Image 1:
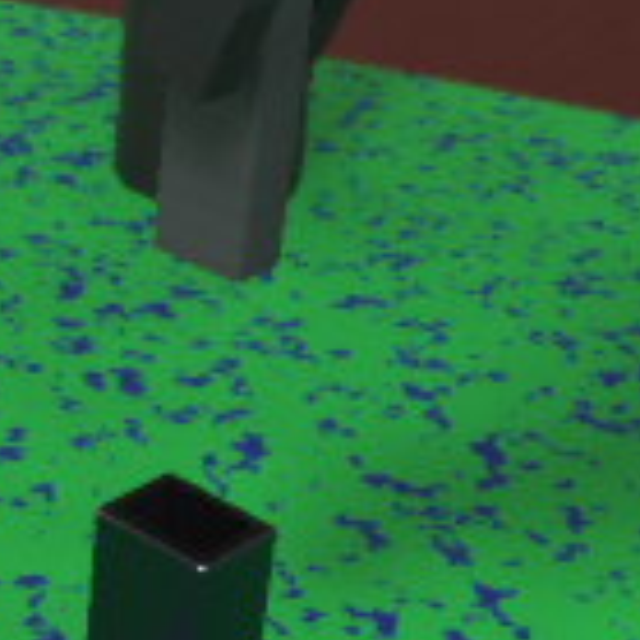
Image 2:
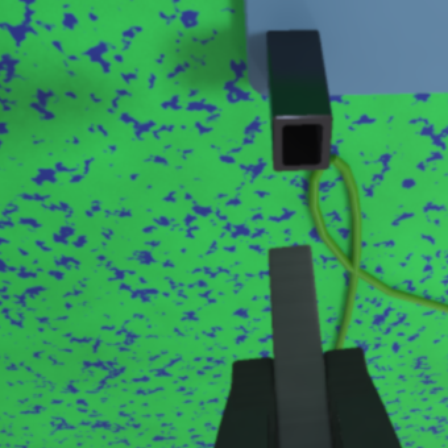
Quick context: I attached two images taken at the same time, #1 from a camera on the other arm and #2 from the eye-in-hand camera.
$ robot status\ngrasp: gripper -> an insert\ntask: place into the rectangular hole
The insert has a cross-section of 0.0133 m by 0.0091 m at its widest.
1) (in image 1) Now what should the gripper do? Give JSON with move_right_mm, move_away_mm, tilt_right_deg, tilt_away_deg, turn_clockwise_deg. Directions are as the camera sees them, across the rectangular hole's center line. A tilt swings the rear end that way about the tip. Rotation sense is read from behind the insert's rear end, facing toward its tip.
{"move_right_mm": -0.6, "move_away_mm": -5.7, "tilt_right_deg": -2, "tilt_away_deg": 1, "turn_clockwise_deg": 3}

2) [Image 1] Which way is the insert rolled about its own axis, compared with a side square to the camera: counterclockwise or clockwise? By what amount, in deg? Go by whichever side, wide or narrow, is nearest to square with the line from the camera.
Clockwise, 35 degrees
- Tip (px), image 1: (215,254)
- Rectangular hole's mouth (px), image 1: (186,517)
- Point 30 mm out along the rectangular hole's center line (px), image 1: (206,300)
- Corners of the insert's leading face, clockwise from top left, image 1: (149,246), (195,225), (282,262), (237,284)
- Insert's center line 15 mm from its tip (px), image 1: (229,138)
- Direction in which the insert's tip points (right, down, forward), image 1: [-0.05, 0.89, 0.46]
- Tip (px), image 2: (291,265)
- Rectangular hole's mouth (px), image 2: (302,145)
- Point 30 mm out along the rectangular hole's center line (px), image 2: (312,242)
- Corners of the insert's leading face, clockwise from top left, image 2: (267,248), (311,243), (313,282), (272,286)
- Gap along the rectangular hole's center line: 34 mm
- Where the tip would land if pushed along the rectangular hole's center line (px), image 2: (282,155)
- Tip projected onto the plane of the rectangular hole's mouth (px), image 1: (193,494)
